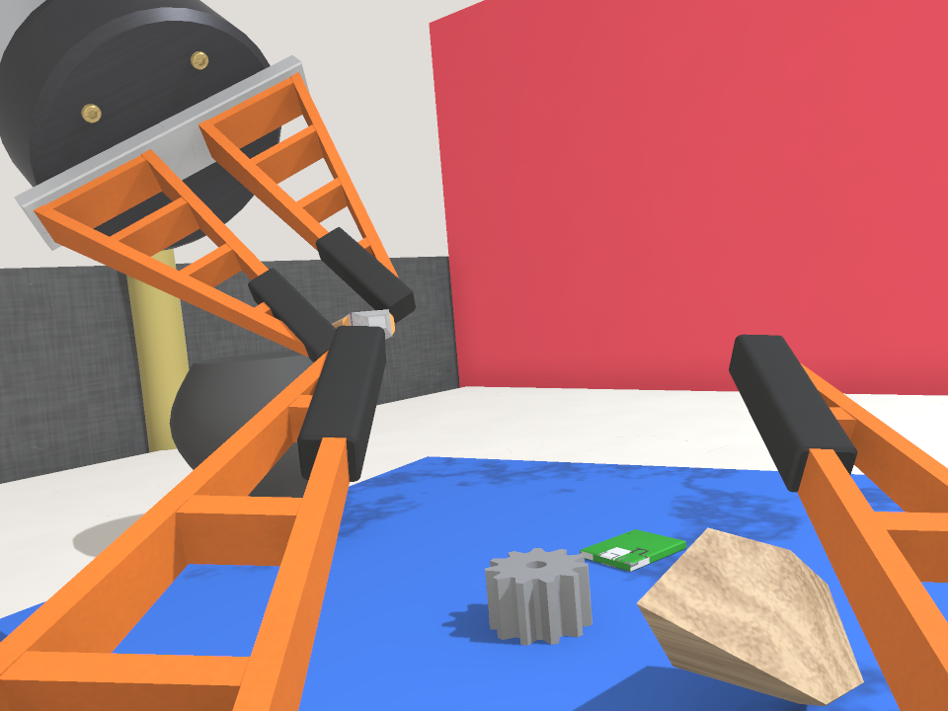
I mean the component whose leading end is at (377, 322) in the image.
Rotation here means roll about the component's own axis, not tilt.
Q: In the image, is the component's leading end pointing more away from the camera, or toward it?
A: Toward

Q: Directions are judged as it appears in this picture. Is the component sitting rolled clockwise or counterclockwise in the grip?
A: Clockwise

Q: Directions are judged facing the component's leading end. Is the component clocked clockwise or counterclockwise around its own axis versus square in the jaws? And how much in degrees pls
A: Clockwise, 28°

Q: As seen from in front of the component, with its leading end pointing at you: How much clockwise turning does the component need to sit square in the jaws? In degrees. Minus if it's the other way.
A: -28
